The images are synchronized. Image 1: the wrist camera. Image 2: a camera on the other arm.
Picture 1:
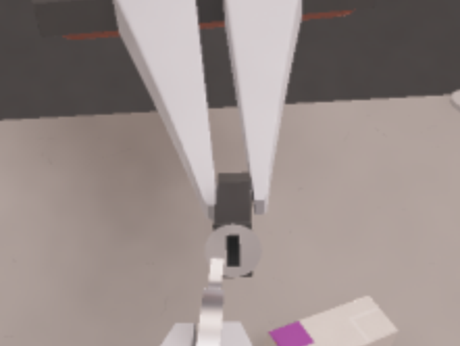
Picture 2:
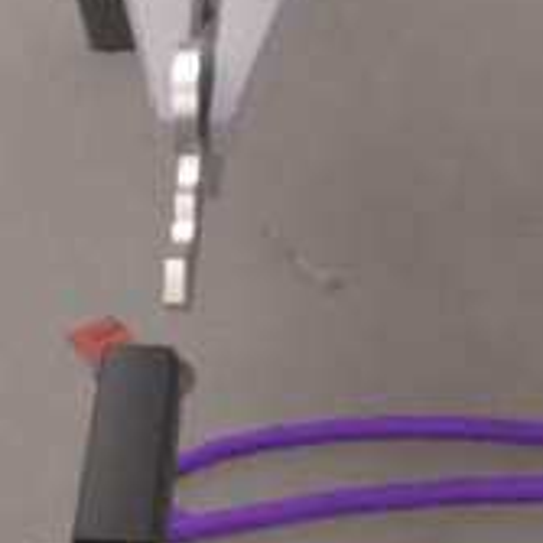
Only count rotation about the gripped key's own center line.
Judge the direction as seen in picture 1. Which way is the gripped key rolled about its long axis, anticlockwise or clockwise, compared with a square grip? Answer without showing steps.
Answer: clockwise
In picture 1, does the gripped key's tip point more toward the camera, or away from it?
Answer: away
